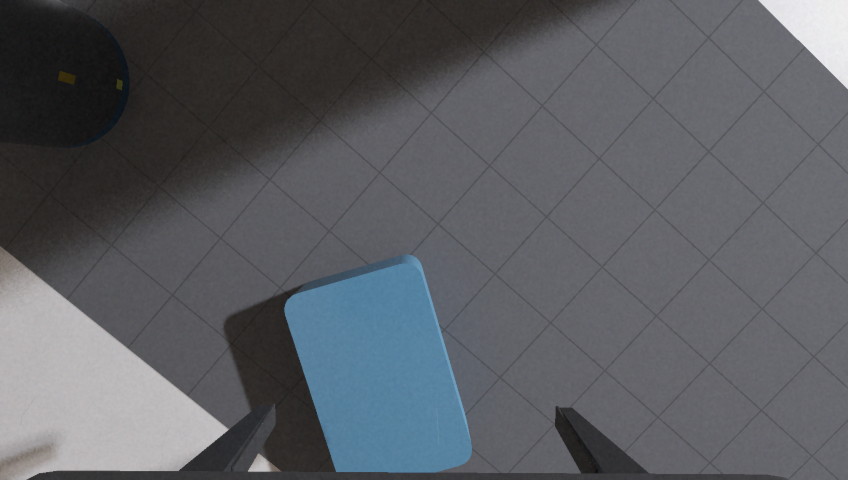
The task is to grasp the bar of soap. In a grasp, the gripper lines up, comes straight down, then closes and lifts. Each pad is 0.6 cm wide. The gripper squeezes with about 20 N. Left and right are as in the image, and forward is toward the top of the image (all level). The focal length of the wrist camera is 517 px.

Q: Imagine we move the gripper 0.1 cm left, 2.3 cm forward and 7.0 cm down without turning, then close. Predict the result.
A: A finger hits the bar of soap on the way in.

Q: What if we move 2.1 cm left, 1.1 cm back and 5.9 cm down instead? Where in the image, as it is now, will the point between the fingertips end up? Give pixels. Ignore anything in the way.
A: (359, 373)

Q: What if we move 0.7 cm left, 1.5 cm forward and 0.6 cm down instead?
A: (387, 350)
